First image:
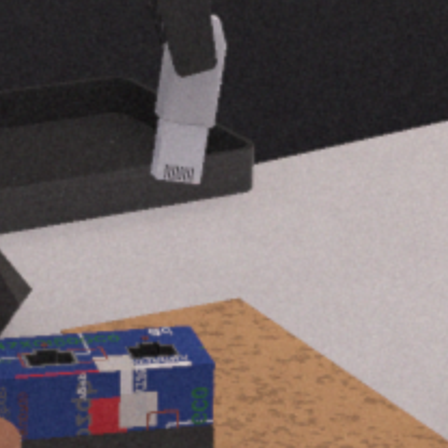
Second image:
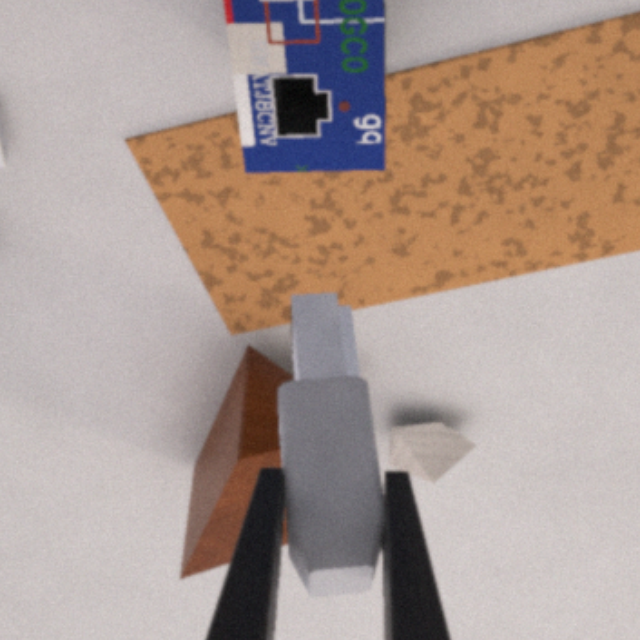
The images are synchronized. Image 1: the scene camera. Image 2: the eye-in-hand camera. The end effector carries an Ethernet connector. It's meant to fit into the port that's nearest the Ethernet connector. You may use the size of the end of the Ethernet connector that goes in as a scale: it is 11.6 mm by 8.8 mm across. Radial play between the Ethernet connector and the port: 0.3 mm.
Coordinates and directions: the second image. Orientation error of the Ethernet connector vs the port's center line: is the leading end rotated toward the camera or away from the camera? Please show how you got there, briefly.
Leading end at (313, 316)
30 mm back along its center line: (332, 499)
If it were straight, that would be at (307, 482)
The difference has a component of 19.2 px away from the camera
At about 4.48 px/mm, that's 19.2 / 4.48 = 4.3 mm
Its tail end leans asin(4.3 / 30) = 8° that way, so its leading end points toward the camera
Answer: toward
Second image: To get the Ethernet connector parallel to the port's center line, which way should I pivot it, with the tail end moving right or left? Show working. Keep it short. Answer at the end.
Leading end at (313, 316)
30 mm back along its center line: (332, 499)
If it were straight, that would be at (307, 482)
The difference has a component of 26.3 px right
At about 7.66 px/mm, that's 26.3 / 7.66 = 3.4 mm
Its tail end leans asin(3.4 / 30) = 7° that way, so its leading end points left
Answer: left
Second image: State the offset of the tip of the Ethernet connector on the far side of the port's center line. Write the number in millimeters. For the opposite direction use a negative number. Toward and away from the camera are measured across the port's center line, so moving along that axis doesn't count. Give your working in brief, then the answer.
The second image: leading end at (313, 316), port at (295, 106)
The first image: leading end at (175, 178), port at (152, 351)
Let g be the gap along the axis, d the offset away from the second image's camera, and s the offset to the right in the second image
s ≈ 4.5 mm
In the second image it looks 30.5 mm out along the axis: 0.57 g + 0.82 d - 0.02 s = 30.5
In the first image it looks 44.2 mm out along the axis: 0.92 g + 0.06 d + 0.39 s = 44.2
Solving: g = 45.8 mm, d = 5.5 mm
Answer: 5.5
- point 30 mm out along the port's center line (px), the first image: (154, 244)
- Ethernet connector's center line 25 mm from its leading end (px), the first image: (190, 81)
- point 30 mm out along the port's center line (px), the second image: (288, 217)
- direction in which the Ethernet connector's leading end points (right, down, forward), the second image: [-0.12, -0.80, 0.59]
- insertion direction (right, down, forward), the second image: [-0.02, -0.70, 0.71]
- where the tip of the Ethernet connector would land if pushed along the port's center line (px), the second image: (319, 134)
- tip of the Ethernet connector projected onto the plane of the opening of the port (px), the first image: (170, 344)
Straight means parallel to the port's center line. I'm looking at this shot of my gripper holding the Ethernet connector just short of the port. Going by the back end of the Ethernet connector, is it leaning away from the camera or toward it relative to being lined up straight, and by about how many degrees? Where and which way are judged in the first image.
Away from the camera, 8°
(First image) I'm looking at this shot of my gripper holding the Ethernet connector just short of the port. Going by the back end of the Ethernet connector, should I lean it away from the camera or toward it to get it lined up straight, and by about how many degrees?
Toward the camera, 8°
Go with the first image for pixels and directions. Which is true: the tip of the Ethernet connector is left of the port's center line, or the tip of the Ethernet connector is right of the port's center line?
right
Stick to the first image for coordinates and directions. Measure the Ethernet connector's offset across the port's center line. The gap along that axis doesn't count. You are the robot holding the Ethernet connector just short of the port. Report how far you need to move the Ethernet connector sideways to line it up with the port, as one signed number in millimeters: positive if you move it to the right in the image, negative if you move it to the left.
-4.8 mm
